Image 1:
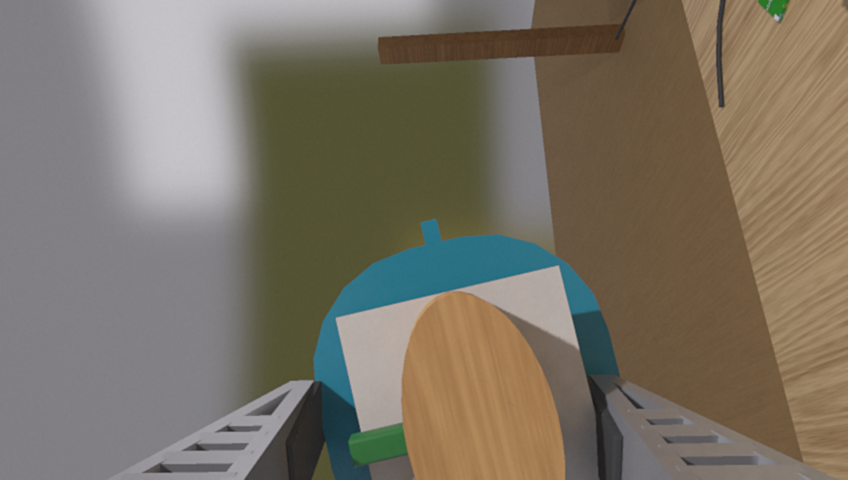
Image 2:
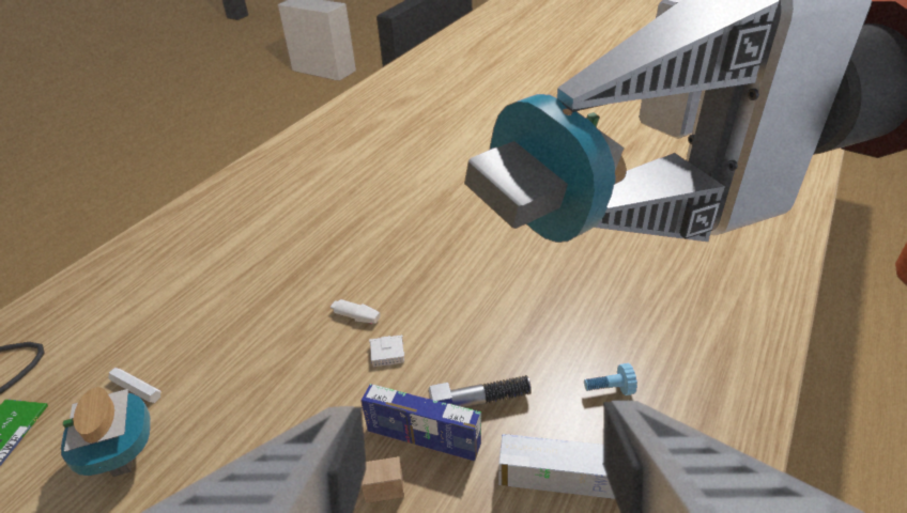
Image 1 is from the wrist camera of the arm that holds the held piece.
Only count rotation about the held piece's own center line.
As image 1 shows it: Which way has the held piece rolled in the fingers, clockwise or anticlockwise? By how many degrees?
Anticlockwise, 12 deg
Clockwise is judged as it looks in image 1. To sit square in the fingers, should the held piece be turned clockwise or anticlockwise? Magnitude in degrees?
Clockwise, 12 deg
